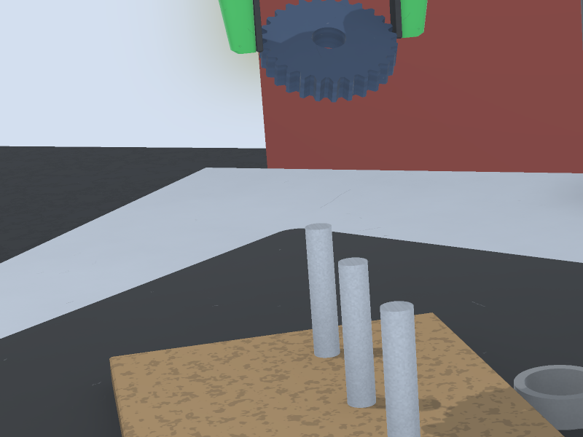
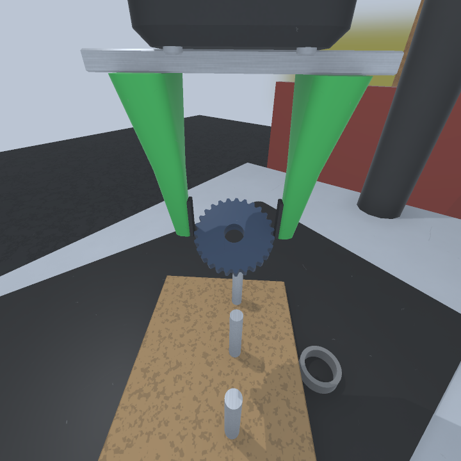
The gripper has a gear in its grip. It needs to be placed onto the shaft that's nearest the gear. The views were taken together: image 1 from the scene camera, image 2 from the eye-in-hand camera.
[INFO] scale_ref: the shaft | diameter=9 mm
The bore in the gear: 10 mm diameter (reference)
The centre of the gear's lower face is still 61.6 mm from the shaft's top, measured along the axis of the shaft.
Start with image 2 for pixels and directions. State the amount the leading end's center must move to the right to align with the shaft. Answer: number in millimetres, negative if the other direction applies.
3
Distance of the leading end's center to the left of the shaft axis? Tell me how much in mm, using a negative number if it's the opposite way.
3
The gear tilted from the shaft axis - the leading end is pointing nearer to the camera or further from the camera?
Further
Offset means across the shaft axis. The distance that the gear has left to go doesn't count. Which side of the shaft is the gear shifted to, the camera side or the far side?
The far side, 2 mm.
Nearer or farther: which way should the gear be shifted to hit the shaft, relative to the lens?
Nearer
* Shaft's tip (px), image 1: [352, 261]
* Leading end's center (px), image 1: [327, 58]
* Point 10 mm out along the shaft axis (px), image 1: [350, 229]
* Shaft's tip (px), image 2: [236, 315]
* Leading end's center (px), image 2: [234, 238]
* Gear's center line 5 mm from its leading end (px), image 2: [234, 234]
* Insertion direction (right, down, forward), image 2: [-0.01, 0.83, 0.56]
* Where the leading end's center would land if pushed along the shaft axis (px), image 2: [232, 311]
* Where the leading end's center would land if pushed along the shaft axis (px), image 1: [340, 260]
